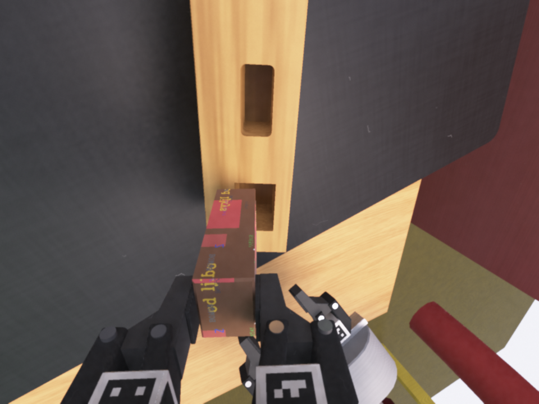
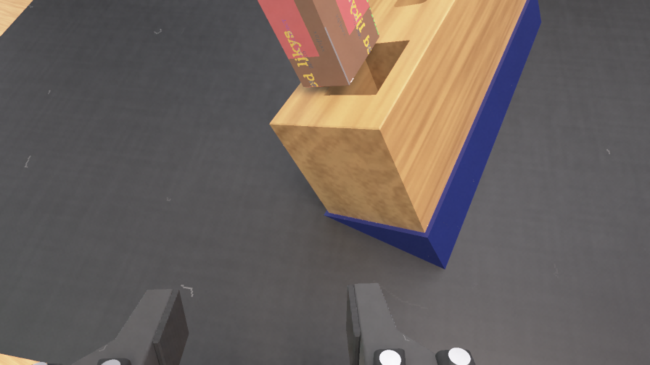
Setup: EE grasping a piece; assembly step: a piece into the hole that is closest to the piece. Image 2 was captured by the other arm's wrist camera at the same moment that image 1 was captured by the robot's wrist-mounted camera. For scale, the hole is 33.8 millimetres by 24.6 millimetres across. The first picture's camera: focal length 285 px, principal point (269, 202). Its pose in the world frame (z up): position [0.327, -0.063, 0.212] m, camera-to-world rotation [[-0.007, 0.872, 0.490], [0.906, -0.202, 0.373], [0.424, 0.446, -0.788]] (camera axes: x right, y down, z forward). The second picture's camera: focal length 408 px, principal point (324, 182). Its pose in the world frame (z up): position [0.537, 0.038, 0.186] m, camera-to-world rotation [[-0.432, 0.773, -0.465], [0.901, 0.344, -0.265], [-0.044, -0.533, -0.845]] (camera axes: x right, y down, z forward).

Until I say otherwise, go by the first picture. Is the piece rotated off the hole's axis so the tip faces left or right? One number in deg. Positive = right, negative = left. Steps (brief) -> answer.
Tip at (237, 211)
50 mm back along its center line: (231, 266)
If it were straight, that would be at (228, 266)
The difference has a component of 2.7 px right
At about 2.21 px/mm, that's 2.7 / 2.21 = 1.2 mm
Its back end leans asin(1.2 / 50) = 1° that way, so its tip points left
Answer: -1
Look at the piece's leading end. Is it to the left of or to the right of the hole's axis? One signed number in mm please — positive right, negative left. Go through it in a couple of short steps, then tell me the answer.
Tip at (237, 211), hole at (254, 208)
Gap along the axis ≈ 3.3 mm
Pushed straight in, it lands at (238, 208)
Its miss has a component of 16.4 px left
Scale that way ≈ 1.62 px/mm
Offset = 16.4 / 1.62 = 10.1 mm
Answer: -10.1
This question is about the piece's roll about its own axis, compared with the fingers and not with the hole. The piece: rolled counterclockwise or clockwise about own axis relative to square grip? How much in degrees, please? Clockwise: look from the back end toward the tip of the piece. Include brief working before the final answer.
Across its tip, its midline runs from (221, 211) to (254, 211)
Square in the fingers, that would run from (221, 211) to (254, 211)
So it's rolled about 0°
Answer: 0°
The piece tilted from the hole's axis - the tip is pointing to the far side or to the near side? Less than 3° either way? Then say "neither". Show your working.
If it were straight, the piece would be seen about 31° from end-on
It's seen about 30° from end-on
Its back end leans 31 - 30 = 1° to the near side, so its tip points to the far side
Answer: neither
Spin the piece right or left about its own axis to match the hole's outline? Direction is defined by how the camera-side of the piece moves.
right
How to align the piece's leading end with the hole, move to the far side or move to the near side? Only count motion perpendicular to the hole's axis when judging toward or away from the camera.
near side
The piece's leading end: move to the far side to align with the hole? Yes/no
no
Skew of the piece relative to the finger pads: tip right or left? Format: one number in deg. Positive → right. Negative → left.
0
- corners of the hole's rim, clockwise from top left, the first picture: (234, 182), (275, 184), (273, 231), (235, 230)
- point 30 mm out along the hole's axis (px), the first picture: (253, 236)
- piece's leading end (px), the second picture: (342, 63)
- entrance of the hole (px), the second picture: (367, 67)
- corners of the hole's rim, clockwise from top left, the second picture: (359, 44), (410, 39), (376, 95), (323, 95)
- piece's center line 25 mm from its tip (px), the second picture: (318, 7)
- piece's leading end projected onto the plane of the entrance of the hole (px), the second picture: (345, 70)
